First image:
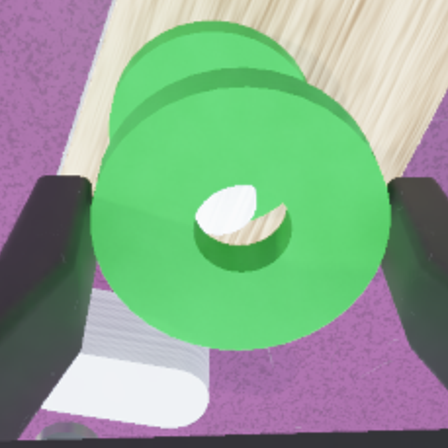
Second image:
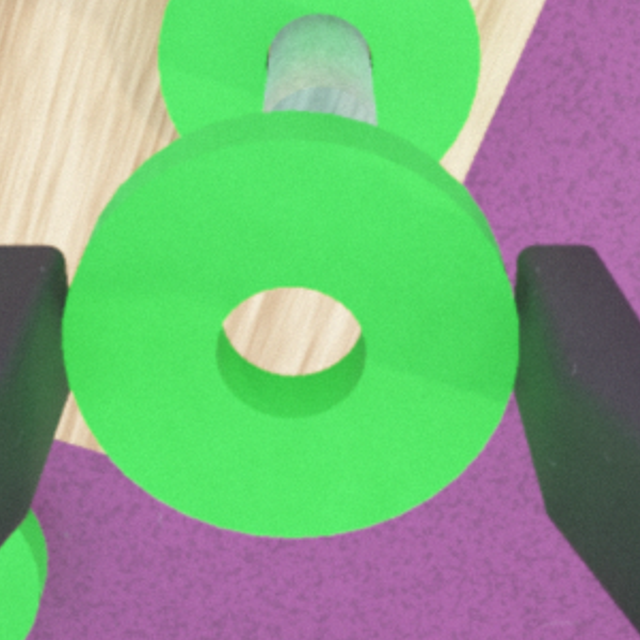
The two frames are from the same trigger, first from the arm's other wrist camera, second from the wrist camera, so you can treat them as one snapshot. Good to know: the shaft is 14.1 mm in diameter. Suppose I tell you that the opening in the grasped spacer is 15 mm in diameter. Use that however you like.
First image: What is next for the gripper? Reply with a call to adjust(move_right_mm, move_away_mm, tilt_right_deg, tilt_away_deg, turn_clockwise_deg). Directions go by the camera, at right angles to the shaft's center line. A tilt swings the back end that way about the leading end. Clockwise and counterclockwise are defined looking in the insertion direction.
adjust(-3.6, 10.4, 0, 0, 0)
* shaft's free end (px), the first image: x=218, y=201
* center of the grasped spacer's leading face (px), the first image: x=240, y=204
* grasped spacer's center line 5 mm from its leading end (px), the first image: x=241, y=219
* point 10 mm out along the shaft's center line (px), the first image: x=220, y=227
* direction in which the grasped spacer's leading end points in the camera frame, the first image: [-0.10, -0.53, 0.84]
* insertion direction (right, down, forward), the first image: [-0.10, -0.53, 0.84]
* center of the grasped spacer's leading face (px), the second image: x=292, y=313
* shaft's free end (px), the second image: x=319, y=144
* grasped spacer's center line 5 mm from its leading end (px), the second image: x=291, y=337
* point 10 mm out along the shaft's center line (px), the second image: x=319, y=176
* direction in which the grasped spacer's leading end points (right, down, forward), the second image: [0.00, -0.45, 0.90]
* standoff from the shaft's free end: 22.0 mm
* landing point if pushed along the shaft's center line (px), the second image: x=296, y=228
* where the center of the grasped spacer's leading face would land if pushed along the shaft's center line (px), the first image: x=234, y=148
